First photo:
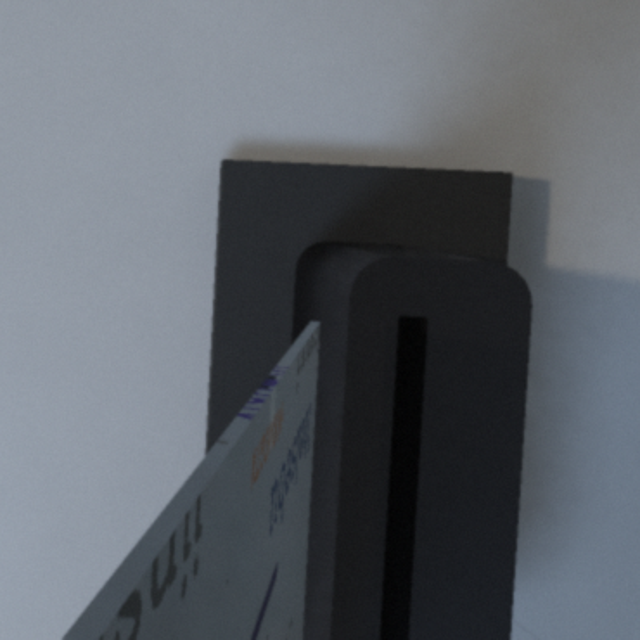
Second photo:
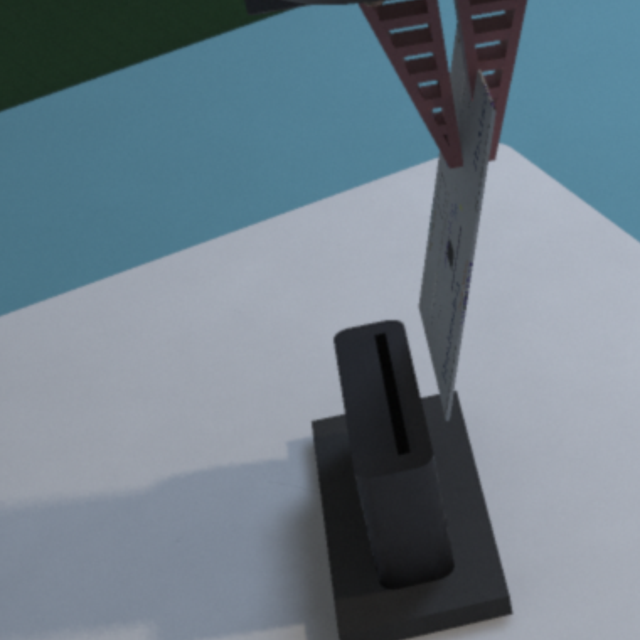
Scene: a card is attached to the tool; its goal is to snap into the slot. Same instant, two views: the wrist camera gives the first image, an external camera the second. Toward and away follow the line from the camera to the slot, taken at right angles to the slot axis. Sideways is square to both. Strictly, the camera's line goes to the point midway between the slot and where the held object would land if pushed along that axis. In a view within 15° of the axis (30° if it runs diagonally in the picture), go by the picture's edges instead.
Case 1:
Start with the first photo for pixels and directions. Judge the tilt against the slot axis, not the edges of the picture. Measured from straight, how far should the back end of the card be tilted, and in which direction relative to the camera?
8.2°, away from the camera
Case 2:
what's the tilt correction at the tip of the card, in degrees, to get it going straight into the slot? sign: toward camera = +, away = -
+8.2°
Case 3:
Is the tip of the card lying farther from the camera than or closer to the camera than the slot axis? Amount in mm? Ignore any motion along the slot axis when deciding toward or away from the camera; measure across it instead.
7.1 mm closer
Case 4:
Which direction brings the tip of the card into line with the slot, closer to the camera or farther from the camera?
Farther
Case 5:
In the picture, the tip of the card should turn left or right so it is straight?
left
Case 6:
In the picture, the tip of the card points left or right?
right
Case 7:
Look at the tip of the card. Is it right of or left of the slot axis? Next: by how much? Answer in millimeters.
9.8 mm left
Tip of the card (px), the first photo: [301, 575]
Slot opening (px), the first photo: [398, 564]
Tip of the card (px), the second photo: [433, 361]
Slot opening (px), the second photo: [391, 390]
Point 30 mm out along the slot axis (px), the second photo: [372, 296]
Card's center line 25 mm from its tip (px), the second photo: [444, 279]
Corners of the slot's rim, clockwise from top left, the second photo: [374, 334], [385, 332], [410, 453], [397, 455]
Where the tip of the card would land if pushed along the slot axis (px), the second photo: [437, 383]
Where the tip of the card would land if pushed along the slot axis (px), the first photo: [290, 548]
